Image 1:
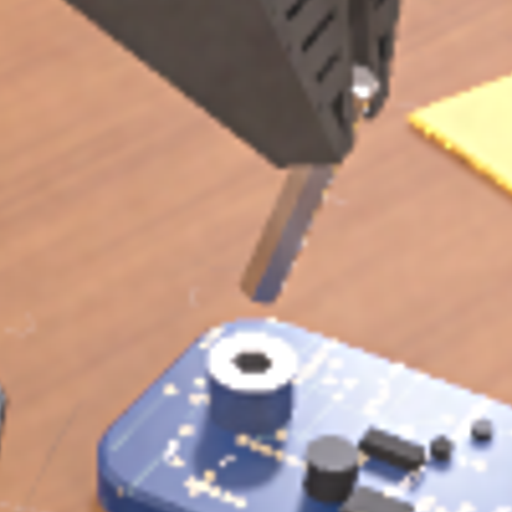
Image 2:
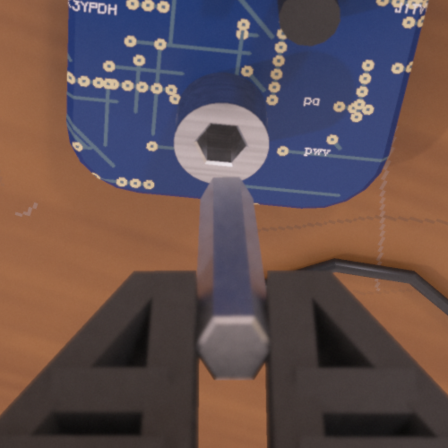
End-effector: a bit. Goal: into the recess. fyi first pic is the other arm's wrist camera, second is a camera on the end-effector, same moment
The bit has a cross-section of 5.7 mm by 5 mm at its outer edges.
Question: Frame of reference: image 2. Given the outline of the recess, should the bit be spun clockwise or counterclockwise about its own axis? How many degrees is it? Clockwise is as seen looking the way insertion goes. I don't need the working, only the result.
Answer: 7° clockwise
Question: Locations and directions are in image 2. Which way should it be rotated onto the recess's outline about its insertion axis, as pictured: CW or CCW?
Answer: CW
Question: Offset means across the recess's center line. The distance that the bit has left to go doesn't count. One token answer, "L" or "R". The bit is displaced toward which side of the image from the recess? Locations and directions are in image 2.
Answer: R
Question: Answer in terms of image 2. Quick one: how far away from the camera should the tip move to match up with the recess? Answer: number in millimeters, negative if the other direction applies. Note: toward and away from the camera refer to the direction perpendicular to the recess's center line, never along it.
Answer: 0.5
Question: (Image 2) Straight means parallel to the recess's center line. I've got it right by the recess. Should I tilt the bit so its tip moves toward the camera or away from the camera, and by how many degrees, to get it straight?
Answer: Tip toward the camera, 17°
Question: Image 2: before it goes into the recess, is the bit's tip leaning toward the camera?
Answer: no
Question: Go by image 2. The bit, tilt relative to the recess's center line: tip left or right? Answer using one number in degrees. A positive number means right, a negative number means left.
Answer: -1
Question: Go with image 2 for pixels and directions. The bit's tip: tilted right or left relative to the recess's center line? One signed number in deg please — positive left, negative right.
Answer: 1
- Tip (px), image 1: (258, 291)
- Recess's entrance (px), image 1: (252, 361)
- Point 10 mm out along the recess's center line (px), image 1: (256, 300)
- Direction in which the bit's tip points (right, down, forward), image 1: [-0.25, 0.63, 0.74]
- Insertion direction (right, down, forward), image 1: [0.01, 0.76, 0.65]
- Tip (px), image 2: (226, 198)
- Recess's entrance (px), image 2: (221, 144)
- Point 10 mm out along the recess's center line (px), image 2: (220, 191)
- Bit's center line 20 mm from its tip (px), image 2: (229, 266)
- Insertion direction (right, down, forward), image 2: [0.03, -0.56, 0.83]
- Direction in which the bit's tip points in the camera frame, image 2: [0.01, -0.29, 0.96]
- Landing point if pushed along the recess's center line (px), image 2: (226, 141)
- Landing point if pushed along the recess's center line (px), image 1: (254, 365)
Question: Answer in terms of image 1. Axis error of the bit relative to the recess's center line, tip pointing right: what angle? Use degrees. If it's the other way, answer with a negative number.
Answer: -16
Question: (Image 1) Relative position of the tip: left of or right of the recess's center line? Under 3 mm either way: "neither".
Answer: neither
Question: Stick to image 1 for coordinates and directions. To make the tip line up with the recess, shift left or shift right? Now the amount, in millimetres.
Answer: 0.3 mm left
